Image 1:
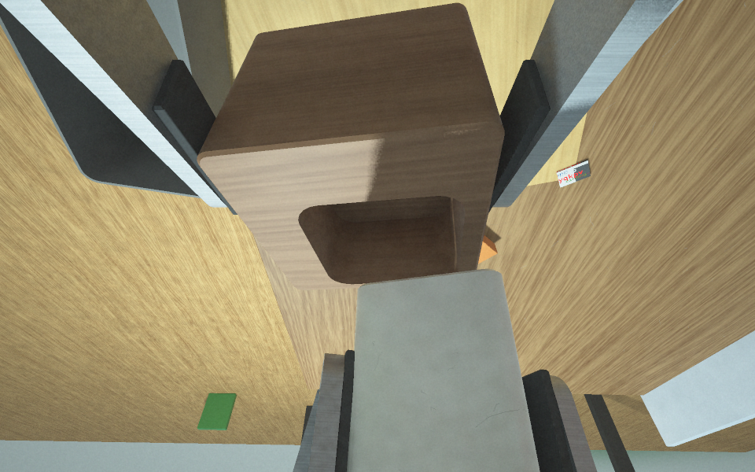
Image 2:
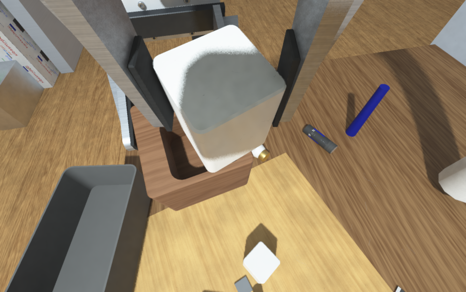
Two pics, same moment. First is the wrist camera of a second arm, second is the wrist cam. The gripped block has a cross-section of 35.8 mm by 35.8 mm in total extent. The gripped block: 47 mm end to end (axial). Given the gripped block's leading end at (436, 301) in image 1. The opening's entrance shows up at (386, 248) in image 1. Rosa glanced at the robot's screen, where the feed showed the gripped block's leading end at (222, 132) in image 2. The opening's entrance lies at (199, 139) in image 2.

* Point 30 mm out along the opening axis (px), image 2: (190, 111)
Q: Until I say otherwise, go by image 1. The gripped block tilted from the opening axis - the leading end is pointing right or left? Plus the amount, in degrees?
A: Right, 0.5°
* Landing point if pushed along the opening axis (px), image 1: (432, 259)
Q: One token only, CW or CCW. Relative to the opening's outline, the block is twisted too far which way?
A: CCW
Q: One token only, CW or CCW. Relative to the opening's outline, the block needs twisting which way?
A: CW
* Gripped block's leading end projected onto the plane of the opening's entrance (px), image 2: (223, 142)
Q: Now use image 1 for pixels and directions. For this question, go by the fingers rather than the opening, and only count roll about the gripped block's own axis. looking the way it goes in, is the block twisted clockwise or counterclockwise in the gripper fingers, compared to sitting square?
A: counterclockwise
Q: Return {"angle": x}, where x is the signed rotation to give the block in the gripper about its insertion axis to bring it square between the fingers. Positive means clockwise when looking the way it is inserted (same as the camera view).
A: {"angle": 29.9}
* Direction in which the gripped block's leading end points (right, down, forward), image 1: [0.02, -0.85, 0.53]
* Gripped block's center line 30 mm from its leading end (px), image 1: (445, 423)
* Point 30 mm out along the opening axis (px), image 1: (385, 354)
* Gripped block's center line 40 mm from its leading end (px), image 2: (218, 84)
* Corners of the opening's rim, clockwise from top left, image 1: (289, 207), (467, 193), (457, 279), (333, 285)
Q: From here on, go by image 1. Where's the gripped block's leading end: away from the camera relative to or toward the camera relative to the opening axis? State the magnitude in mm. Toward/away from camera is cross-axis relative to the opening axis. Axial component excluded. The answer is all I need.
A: Away, 7.0 mm
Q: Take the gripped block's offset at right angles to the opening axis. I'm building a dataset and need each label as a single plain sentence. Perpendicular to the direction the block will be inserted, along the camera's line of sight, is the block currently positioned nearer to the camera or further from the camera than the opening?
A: It is positioned further from the camera.
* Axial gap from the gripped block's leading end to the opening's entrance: 13.6 mm
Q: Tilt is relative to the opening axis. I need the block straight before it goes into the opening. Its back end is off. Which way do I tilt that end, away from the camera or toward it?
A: Toward the camera.
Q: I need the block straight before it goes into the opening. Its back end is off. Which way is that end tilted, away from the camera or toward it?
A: Away from the camera.
